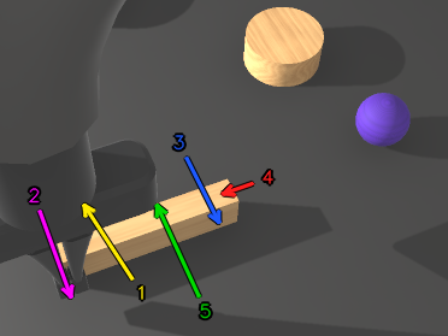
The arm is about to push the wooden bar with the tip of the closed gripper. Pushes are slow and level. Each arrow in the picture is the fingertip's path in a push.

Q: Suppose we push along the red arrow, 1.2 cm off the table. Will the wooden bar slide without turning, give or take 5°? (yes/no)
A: yes
